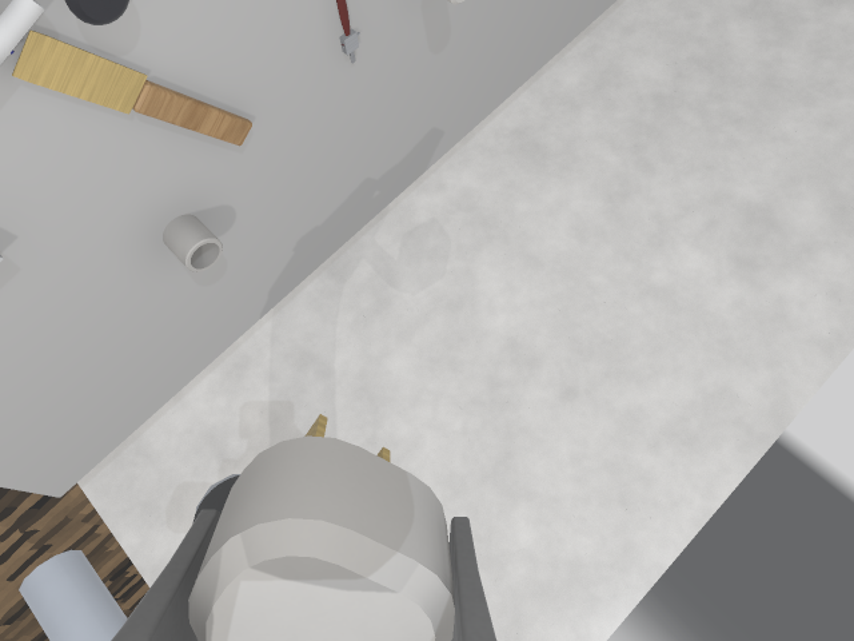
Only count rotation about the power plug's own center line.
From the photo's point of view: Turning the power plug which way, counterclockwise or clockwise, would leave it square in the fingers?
Counterclockwise

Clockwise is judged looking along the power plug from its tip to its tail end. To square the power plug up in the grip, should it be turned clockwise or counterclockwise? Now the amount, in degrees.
Clockwise, 31°

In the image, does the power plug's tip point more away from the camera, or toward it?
Away
